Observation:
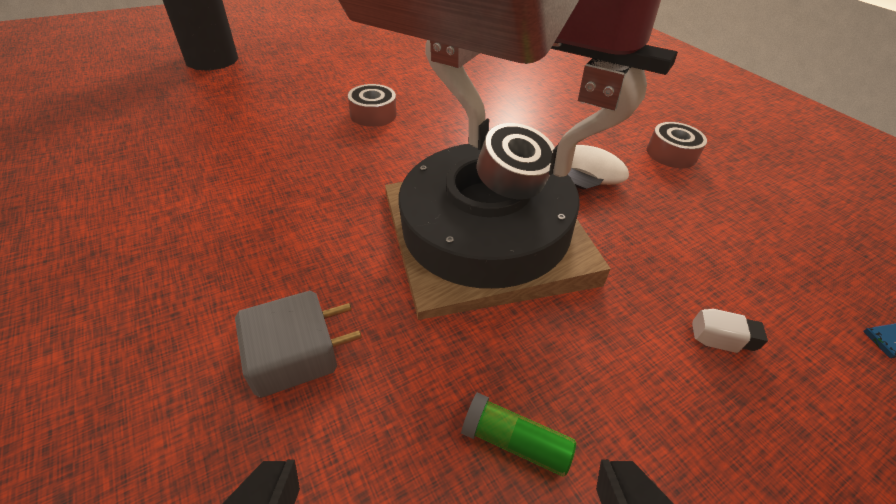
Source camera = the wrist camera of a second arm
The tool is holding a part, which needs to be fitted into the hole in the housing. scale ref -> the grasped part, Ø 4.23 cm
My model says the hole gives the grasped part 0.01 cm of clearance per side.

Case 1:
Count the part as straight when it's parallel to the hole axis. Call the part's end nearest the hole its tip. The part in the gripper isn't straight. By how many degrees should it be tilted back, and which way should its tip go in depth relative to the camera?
6°, tip toward the camera

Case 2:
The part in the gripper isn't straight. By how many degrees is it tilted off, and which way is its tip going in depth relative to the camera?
6°, tip away from the camera

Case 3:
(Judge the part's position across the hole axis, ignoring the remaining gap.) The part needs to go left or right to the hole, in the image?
Left

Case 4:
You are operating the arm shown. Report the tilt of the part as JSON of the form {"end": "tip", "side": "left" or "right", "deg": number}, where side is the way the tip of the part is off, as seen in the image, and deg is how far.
{"end": "tip", "side": "left", "deg": 14}

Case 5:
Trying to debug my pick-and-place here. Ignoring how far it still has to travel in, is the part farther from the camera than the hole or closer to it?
Closer
